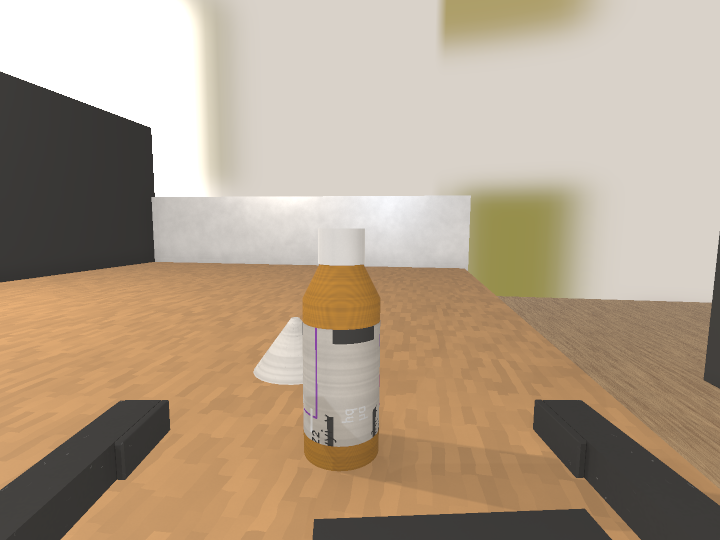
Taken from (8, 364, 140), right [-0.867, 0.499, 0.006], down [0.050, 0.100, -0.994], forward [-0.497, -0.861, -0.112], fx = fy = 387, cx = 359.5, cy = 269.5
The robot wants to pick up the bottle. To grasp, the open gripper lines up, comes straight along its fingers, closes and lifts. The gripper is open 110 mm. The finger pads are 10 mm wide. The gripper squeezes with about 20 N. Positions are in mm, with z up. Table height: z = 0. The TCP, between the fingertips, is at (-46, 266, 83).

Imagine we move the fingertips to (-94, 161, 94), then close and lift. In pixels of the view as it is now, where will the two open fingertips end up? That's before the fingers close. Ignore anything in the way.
(245, 303) and (430, 303)

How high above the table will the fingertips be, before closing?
94 mm

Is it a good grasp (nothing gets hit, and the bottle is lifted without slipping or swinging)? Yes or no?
Yes
